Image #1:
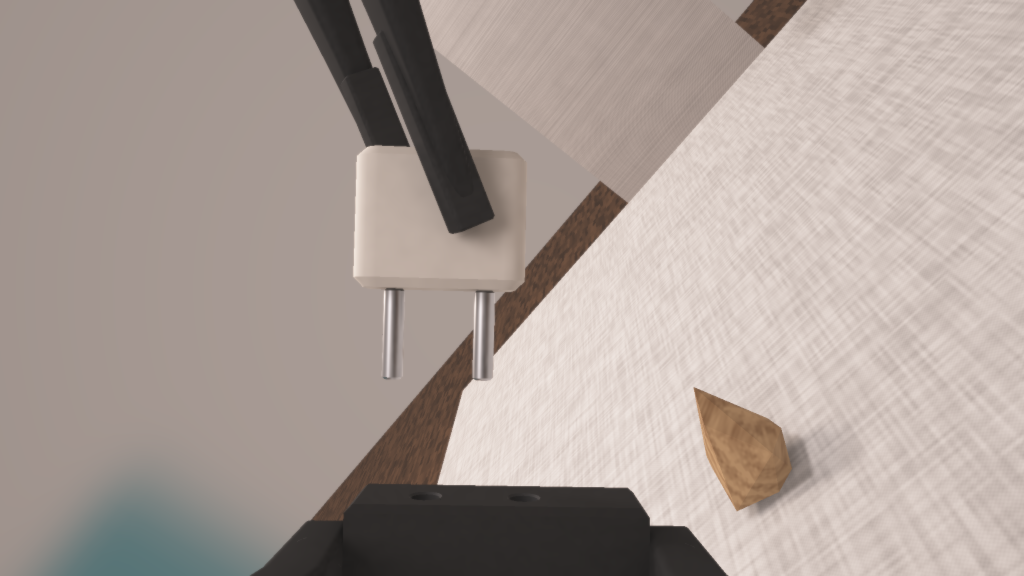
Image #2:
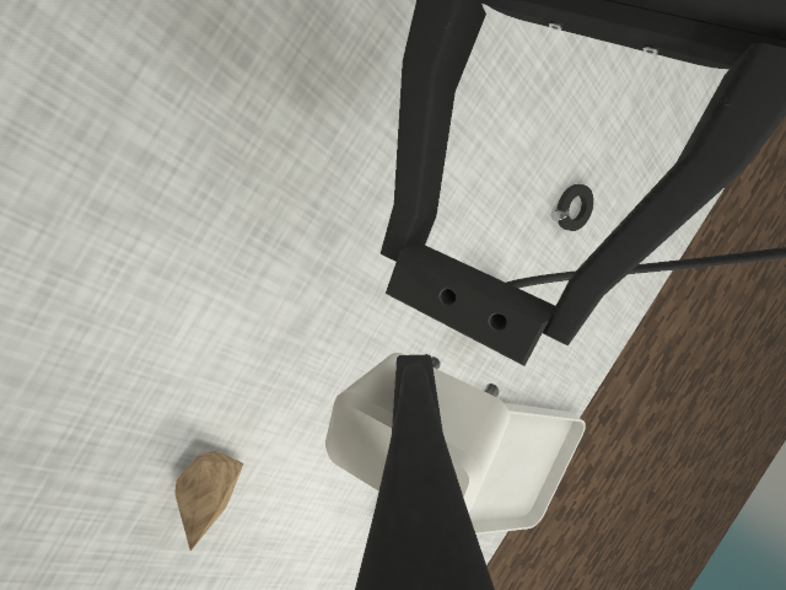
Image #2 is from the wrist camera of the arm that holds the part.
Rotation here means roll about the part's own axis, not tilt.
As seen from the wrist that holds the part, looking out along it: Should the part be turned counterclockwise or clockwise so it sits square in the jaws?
Counterclockwise
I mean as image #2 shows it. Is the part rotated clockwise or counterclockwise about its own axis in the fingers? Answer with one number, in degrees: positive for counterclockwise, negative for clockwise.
-19
